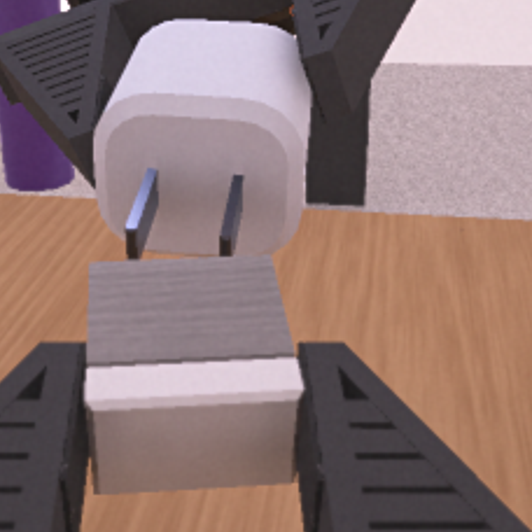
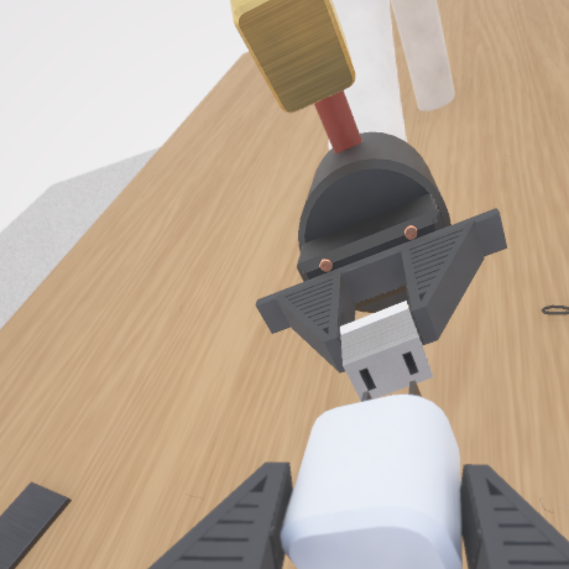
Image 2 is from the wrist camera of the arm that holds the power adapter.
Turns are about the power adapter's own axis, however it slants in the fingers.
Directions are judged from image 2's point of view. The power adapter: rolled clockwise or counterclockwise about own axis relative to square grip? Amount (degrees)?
Counterclockwise, 21°

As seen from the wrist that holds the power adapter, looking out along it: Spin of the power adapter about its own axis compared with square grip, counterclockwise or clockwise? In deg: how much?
Counterclockwise, 21°

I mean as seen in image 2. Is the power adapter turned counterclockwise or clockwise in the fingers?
Counterclockwise

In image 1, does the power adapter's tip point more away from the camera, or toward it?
Toward
